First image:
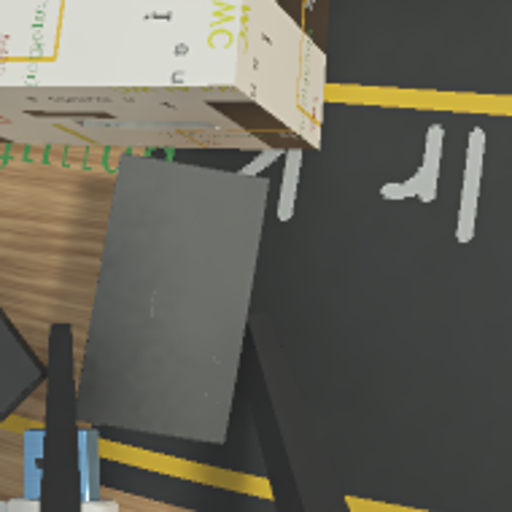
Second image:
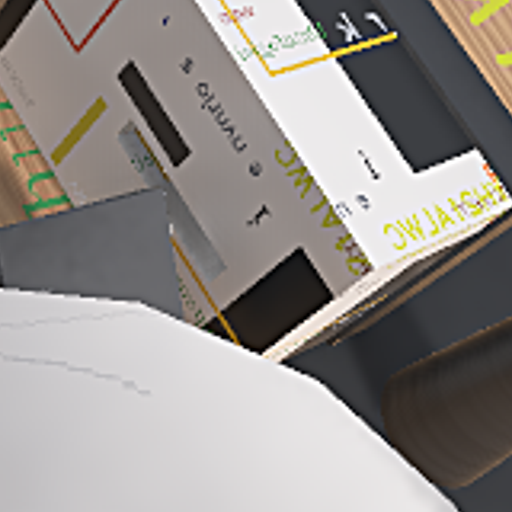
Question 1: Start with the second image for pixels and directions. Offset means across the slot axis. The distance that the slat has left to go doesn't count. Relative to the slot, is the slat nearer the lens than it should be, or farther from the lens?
Nearer

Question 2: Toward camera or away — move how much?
1.7 mm away from the camera.

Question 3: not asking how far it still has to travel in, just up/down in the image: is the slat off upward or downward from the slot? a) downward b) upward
a

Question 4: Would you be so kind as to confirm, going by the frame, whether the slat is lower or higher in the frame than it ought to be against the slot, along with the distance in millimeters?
Lower, 8.8 mm

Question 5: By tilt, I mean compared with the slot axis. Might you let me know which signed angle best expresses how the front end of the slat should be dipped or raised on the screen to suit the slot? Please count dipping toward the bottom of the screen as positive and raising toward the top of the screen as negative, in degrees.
-4°

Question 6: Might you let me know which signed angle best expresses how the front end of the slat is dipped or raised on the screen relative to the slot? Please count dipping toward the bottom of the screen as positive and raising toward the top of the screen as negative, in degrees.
+4°

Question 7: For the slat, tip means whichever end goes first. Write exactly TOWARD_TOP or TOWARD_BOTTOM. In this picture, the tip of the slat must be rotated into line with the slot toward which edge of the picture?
TOWARD_TOP

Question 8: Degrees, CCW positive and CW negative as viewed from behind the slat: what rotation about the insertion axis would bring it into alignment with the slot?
30°

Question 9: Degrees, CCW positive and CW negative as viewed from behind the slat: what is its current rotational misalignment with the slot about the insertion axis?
-30°

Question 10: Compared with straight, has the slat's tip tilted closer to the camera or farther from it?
Closer to the camera.

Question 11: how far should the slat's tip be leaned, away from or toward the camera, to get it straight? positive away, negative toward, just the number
+2°

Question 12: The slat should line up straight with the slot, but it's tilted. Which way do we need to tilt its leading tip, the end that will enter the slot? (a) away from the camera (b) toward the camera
a
